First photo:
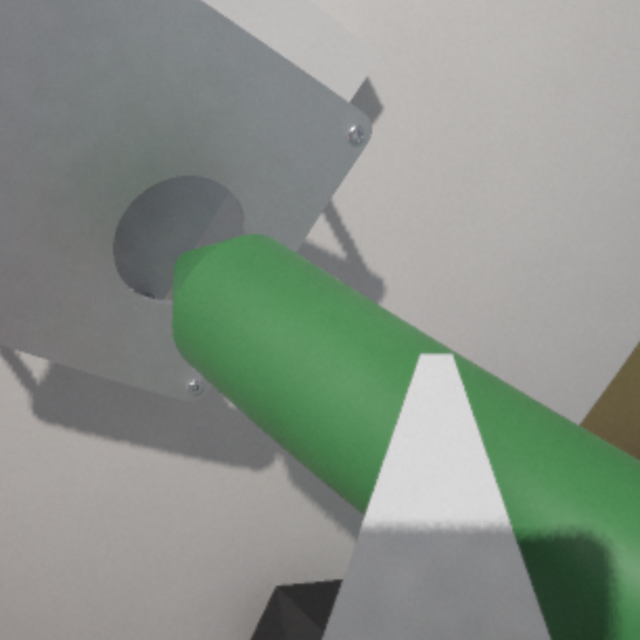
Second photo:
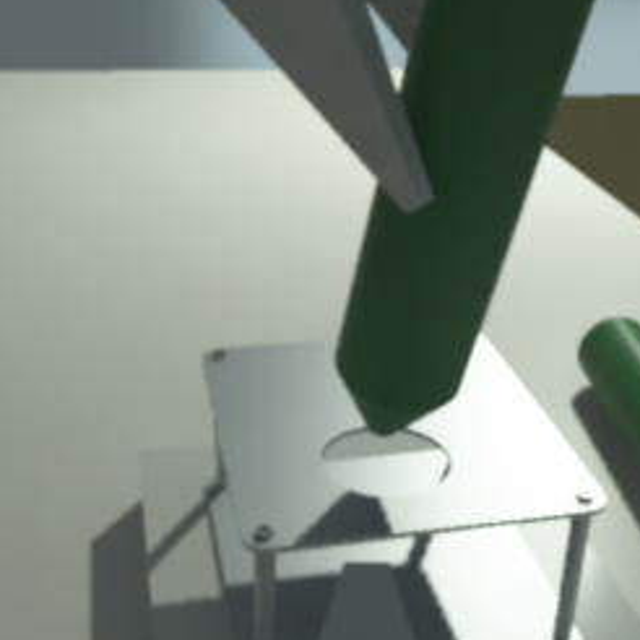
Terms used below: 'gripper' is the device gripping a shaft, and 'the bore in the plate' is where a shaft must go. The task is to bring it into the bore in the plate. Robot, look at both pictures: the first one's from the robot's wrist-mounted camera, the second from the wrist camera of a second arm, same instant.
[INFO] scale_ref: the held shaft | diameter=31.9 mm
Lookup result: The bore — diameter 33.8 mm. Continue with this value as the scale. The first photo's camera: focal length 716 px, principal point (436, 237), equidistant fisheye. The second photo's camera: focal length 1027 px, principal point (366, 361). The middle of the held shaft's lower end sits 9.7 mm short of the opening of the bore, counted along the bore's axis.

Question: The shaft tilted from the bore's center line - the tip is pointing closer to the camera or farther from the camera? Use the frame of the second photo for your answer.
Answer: farther

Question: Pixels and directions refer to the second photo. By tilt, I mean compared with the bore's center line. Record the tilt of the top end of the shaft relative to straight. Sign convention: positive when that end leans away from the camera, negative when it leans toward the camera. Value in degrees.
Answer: -10°

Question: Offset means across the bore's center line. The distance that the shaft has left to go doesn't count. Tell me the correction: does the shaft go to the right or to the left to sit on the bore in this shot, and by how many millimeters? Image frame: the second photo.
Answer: To the right, 1.8 millimeters

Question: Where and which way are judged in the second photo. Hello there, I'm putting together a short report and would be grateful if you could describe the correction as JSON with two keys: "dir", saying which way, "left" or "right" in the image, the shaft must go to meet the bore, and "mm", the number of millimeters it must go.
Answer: {"dir": "right", "mm": 1.8}

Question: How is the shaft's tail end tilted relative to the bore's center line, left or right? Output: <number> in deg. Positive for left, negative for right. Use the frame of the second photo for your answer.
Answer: -10

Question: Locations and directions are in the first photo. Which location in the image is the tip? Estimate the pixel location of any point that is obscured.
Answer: (188, 266)

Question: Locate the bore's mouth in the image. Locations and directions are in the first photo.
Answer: (181, 242)

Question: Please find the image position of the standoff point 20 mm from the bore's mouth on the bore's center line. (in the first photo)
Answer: (209, 283)

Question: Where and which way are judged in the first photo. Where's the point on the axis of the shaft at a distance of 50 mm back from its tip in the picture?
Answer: (335, 379)

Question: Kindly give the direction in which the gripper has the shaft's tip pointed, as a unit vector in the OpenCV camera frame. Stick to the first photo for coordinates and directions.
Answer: [-0.75, -0.39, 0.53]

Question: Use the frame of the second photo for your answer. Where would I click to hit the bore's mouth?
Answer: (386, 459)

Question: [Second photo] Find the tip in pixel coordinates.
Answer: (381, 426)

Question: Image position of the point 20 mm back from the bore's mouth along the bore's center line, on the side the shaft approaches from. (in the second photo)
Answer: (390, 391)

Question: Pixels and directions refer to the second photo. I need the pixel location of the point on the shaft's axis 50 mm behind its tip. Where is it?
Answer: (429, 263)

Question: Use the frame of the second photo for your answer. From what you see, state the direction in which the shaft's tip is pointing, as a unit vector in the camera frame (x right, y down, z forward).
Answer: [-0.21, 0.77, 0.60]

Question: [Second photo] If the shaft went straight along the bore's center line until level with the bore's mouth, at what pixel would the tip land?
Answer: (379, 458)

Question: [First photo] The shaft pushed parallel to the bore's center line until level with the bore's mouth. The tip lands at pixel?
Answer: (175, 247)
